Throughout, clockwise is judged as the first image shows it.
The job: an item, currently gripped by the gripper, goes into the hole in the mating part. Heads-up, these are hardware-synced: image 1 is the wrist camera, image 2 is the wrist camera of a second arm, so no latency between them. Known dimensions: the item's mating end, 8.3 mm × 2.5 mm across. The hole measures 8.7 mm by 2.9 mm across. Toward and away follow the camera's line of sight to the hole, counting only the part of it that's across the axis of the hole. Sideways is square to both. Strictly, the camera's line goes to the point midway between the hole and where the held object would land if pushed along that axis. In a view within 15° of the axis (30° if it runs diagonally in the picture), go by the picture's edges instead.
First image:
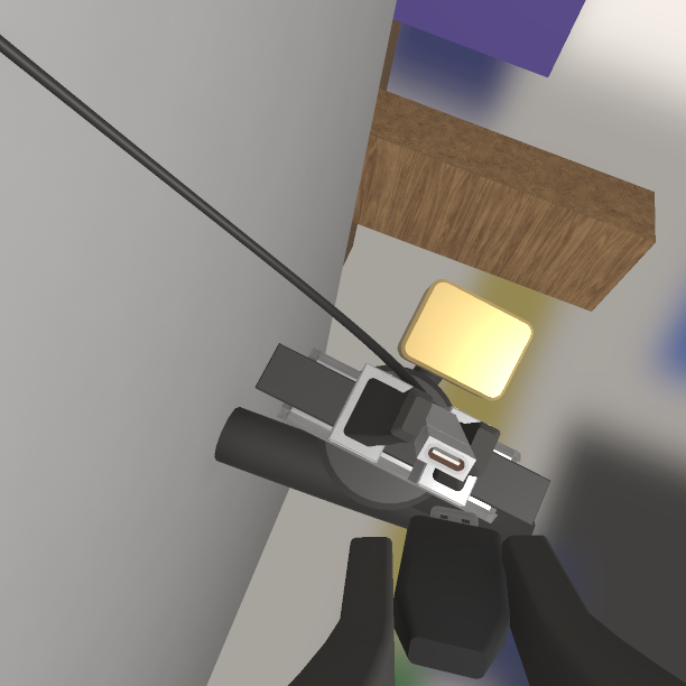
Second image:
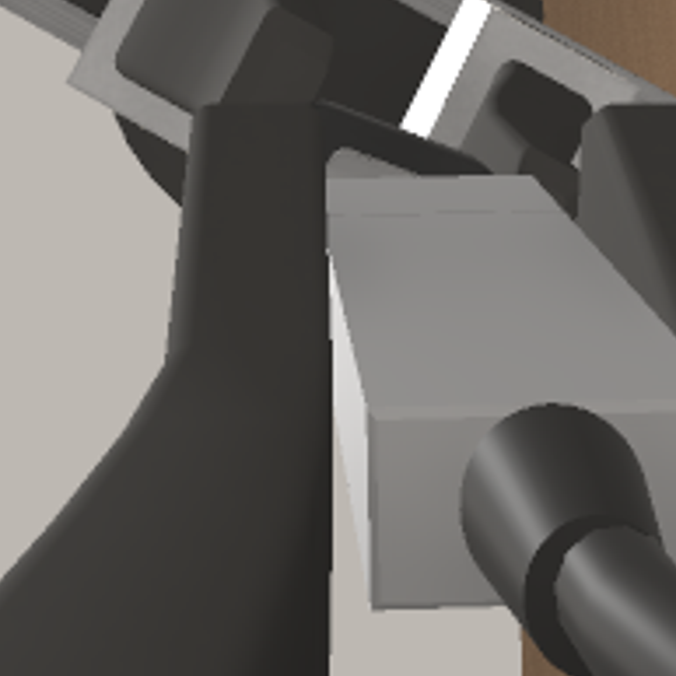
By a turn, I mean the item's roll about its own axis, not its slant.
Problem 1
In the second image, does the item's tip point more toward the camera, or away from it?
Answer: Toward

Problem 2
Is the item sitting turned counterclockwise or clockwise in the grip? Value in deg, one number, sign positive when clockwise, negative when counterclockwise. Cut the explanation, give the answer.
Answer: 8

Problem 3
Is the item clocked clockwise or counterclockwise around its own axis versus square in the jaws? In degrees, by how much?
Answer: Clockwise, 8°
